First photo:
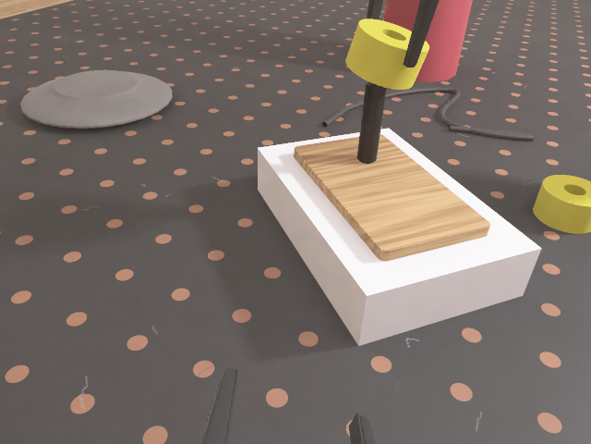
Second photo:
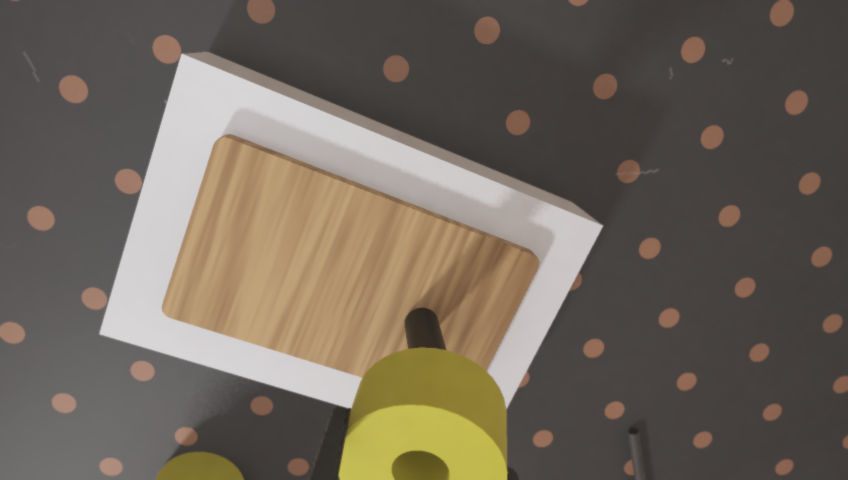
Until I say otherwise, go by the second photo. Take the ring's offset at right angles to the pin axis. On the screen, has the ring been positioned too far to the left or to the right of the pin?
It has been positioned too far to the left.

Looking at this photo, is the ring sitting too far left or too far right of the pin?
It's sitting too far left.

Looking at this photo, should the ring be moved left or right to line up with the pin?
It should be moved right.

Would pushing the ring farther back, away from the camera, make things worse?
No

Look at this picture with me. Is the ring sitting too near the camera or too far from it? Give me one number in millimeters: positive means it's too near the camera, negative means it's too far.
+3.1 mm

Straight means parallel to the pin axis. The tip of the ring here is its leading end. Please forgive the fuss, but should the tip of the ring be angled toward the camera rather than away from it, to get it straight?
No

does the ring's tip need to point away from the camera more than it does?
yes

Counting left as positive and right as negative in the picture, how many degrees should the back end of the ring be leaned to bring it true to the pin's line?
-13°

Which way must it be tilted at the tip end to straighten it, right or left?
left
